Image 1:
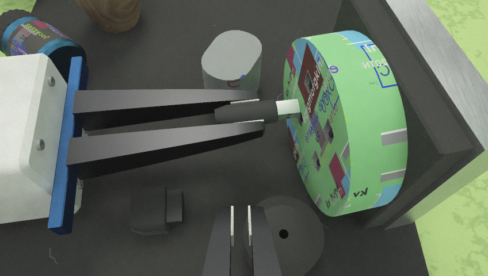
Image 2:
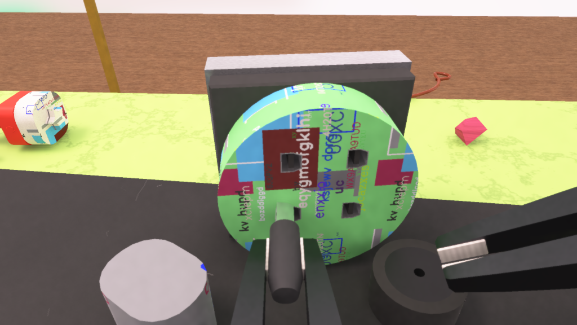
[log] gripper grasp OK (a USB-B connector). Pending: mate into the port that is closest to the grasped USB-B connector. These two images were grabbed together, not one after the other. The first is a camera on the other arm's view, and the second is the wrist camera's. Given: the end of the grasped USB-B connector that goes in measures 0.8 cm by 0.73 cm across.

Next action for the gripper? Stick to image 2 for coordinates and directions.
Swing the USB-B connector's rear end 4 deg right, pivoting on its tip. Turn it 7 deg counterclockwise, as seen from its rear end. Move the USB-B connector 2.8 mm right and 3.8 mm to the far side. Then push it straight in.
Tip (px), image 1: (298, 108)
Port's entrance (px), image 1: (299, 117)
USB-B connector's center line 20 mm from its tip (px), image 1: (260, 113)
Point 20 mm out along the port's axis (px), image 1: (262, 124)
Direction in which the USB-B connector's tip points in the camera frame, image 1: [0.99, -0.12, 0.09]
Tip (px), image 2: (284, 209)
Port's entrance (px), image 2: (291, 214)
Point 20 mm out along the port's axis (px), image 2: (296, 248)
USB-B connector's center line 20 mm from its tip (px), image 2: (284, 244)
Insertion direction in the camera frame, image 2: [-0.10, -0.56, 0.82]
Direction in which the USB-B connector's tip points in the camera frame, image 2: [-0.02, -0.56, 0.83]
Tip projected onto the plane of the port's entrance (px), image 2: (284, 208)
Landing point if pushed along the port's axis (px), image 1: (299, 108)
